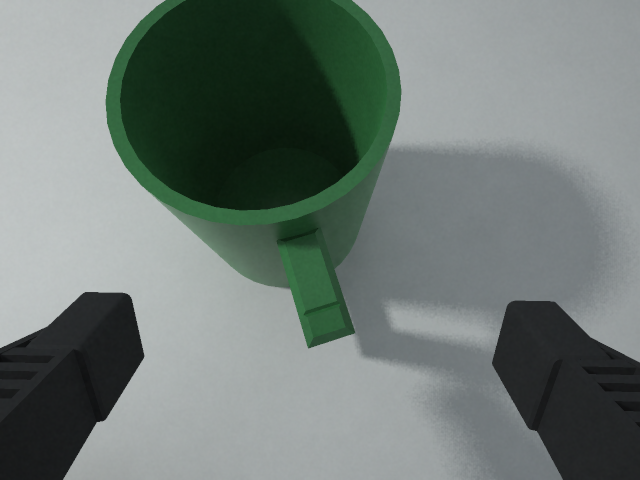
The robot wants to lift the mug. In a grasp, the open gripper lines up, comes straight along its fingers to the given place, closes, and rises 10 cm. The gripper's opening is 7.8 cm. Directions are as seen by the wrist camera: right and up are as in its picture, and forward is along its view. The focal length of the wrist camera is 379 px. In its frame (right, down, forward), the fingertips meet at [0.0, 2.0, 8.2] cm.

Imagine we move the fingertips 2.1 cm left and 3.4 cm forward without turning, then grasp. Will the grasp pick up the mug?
Yes.

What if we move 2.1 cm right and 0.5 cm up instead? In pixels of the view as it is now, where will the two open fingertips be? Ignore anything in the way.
[236, 303] and [595, 310]
